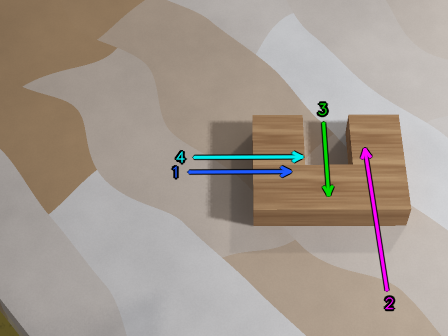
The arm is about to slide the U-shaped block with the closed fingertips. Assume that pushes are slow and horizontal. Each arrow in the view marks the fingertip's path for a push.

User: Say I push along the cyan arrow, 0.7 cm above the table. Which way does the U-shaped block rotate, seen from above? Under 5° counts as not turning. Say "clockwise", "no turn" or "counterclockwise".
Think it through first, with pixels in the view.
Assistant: The push goes from (194, 157) to (301, 156).
In the view, it goes mostly right.
The center of mass is at (327, 173).
The push's line passes above the center of mass.
Pushing right, above the center of mass, turns it clockwise.
Answer: clockwise
